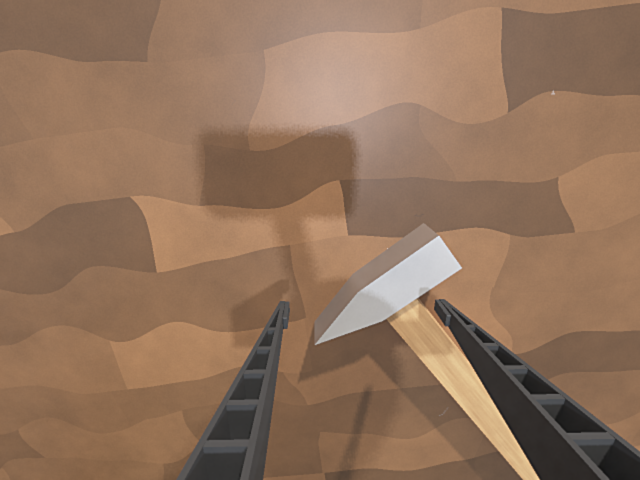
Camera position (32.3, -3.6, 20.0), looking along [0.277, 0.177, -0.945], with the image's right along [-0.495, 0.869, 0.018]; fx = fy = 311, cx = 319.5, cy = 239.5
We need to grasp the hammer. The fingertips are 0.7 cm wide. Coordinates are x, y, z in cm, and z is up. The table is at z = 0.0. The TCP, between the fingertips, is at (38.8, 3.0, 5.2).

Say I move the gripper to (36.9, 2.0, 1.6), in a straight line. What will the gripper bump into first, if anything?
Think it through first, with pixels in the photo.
Path of the gripper's tip: (362, 305) to (356, 245)
Height above the table: 5.2 cm to 1.6 cm
After 3.0 cm, a finger hits the hammer at (424, 255).
Answer: The hammer

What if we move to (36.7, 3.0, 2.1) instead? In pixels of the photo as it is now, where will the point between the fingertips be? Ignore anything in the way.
(372, 254)

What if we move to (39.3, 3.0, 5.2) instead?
(357, 312)

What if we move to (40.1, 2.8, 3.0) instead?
(342, 301)

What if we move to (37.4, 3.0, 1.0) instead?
(363, 255)
